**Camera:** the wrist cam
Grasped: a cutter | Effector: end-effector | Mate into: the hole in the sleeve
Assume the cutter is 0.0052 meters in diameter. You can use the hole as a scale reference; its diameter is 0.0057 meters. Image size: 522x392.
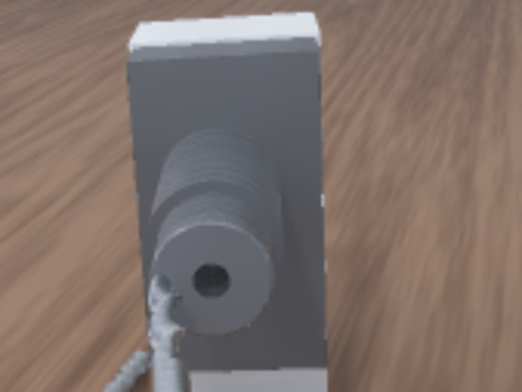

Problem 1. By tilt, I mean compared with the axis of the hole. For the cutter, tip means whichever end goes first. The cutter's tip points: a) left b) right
a

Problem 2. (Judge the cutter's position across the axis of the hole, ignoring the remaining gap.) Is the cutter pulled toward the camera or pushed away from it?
pushed

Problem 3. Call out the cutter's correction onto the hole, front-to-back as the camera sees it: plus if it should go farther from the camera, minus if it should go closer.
-2 mm

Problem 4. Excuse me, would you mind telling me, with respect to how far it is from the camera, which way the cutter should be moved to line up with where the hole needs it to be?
Nearer the camera

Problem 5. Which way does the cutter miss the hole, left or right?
left

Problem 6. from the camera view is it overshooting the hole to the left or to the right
to the left

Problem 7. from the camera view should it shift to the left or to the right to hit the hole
to the right
